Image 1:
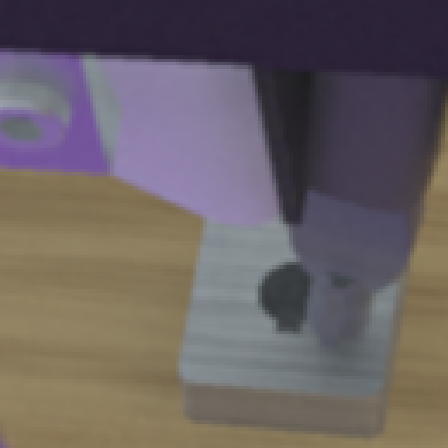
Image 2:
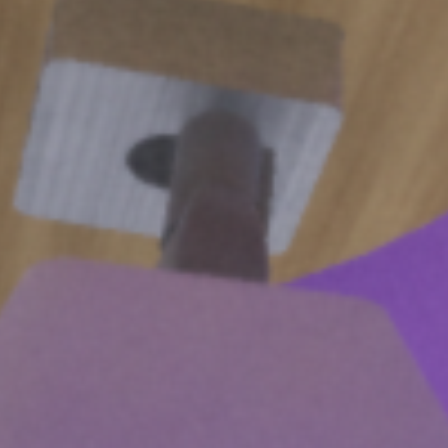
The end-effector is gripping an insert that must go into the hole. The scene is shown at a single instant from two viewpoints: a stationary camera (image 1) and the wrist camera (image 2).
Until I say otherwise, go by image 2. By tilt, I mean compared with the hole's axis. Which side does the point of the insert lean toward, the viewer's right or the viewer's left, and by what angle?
The viewer's right, 3°
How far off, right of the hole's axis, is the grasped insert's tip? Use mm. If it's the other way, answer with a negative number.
2.6
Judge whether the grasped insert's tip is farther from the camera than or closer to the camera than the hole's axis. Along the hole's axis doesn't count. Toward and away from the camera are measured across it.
closer
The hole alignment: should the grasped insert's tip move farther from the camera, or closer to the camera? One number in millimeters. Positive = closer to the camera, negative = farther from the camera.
-3.3
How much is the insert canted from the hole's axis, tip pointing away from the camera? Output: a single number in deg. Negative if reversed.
9
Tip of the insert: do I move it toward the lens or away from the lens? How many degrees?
Toward the lens, 9°
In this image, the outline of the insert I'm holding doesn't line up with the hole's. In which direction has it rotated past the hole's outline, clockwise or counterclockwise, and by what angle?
Clockwise, 8°.
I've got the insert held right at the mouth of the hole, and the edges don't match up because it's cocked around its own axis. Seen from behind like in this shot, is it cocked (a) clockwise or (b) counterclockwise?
a
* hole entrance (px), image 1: [294, 292]
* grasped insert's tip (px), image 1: [338, 317]
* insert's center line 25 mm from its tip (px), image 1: [375, 121]
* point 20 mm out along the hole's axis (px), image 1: [280, 148]
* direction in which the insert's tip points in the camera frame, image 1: [-0.18, 0.64, 0.75]
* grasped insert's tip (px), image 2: [220, 139]
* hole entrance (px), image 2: [172, 162]
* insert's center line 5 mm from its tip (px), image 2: [211, 204]
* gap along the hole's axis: 0.5 mm
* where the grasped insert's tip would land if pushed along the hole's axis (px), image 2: [221, 132]
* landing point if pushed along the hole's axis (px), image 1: [338, 321]
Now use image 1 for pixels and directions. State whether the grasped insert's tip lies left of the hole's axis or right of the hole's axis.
right
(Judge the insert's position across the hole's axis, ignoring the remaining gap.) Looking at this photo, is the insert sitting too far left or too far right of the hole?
It's sitting too far right.
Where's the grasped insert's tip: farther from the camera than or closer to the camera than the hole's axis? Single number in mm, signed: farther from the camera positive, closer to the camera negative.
-2.8
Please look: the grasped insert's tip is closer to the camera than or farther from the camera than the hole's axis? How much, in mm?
closer, 2.8 mm
